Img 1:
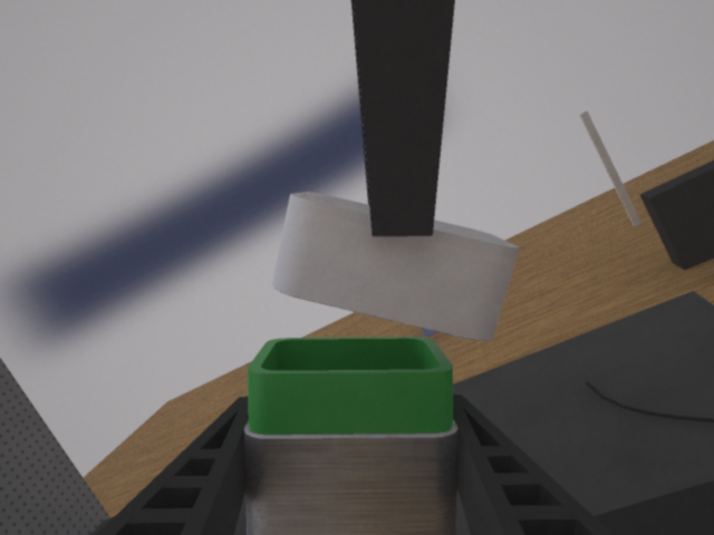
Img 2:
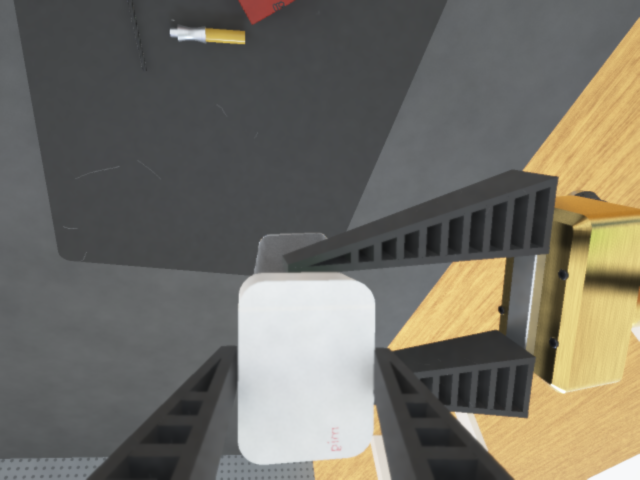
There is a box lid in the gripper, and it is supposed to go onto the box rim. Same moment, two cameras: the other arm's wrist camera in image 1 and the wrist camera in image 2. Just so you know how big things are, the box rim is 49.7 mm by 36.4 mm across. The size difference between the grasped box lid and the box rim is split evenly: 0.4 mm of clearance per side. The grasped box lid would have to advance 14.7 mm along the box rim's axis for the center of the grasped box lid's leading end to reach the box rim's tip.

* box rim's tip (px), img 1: [350, 352]
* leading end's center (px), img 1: [381, 297]
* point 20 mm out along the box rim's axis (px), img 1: [349, 278]
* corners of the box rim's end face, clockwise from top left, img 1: [268, 338], [430, 336], [457, 371], [242, 373]
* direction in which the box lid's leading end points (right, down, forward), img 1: [-0.22, 0.96, 0.18]
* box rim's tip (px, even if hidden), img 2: [301, 350]
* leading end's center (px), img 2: [298, 350]
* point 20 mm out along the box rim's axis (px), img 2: [303, 380]
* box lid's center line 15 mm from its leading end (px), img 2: [304, 363]
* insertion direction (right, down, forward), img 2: [-0.07, -0.26, 0.96]
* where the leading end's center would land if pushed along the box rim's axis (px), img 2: [296, 330]
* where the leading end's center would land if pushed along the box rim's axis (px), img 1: [381, 351]

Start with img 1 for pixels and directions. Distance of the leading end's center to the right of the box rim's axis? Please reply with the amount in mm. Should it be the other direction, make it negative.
8.6

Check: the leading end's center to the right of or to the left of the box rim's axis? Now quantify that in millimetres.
8.6 mm right

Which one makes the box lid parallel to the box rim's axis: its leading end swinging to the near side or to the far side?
near side

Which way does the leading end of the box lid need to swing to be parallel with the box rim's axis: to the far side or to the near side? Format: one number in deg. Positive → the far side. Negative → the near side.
-6

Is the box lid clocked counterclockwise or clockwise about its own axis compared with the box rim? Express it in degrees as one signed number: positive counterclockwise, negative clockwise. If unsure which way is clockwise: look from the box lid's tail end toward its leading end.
-4

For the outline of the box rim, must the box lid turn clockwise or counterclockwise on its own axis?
counterclockwise

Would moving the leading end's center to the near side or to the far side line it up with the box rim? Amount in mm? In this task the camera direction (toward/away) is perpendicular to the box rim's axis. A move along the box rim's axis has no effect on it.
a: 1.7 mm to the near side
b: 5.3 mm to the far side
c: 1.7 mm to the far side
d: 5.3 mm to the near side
a

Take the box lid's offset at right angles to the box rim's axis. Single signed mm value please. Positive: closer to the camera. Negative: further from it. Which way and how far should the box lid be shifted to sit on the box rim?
1.7

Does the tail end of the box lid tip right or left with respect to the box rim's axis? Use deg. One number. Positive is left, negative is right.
-14

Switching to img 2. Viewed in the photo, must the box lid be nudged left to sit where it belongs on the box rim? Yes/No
No

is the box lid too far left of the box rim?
yes
